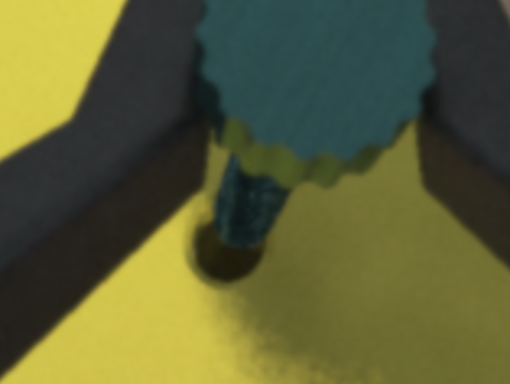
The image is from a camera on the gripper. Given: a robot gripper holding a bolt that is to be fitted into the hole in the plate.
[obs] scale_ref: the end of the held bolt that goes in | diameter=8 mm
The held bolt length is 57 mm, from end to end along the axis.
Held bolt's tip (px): (243, 214)
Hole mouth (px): (228, 238)
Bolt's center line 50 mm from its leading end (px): (305, 65)
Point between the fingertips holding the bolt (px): (313, 23)
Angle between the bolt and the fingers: 65.0 degrees
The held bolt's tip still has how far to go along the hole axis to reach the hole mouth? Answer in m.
Hard to tell when looking along the axis: about 0.0020 to 0.0160 m. A side view would help.
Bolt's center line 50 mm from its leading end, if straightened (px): (209, 43)
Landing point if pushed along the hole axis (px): (245, 224)
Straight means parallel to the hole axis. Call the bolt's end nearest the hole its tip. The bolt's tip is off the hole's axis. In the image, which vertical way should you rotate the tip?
Down
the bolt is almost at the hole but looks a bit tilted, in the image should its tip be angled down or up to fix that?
its tip should be angled down.
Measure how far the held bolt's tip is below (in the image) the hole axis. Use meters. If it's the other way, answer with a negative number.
-0.0017
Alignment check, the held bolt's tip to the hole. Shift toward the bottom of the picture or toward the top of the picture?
Down
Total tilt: 9.6 degrees
